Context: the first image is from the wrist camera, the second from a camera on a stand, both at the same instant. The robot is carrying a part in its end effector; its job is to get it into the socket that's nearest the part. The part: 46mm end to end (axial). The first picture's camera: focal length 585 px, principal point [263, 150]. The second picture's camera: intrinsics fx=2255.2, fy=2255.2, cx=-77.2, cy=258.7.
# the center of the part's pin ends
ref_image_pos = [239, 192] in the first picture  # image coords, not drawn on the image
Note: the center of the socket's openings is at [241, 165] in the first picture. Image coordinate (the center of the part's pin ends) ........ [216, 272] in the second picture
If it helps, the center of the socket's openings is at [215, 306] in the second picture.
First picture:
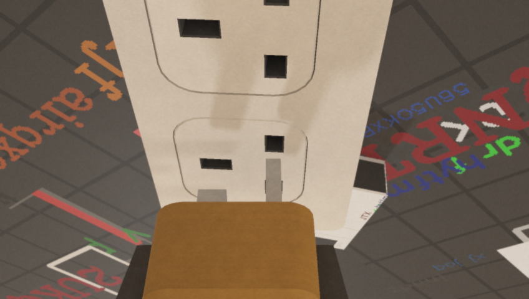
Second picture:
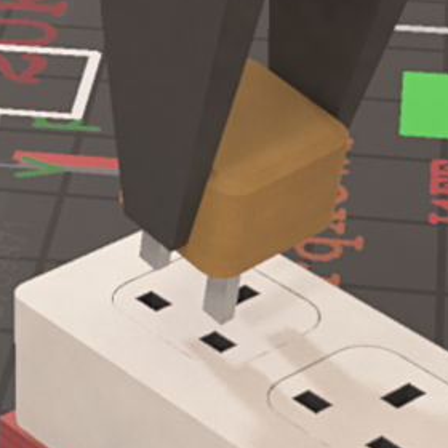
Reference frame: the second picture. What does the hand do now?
Tilt the part's rear end 5 degrees left and 10 degrees away from the camera, pivoting on its tip. Then guide it straight in.
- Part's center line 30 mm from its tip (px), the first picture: [235, 282]
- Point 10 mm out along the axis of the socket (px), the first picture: [238, 194]
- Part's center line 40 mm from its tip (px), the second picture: [236, 139]
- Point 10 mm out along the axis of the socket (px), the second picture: [217, 270]
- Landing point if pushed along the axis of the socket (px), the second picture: [214, 306]
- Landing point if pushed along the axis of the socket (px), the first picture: [241, 165]
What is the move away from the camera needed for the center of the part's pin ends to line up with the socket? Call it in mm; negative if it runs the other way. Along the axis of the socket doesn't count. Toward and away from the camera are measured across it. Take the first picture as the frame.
-0.2
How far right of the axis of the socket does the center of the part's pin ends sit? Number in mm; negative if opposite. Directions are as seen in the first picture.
0.1
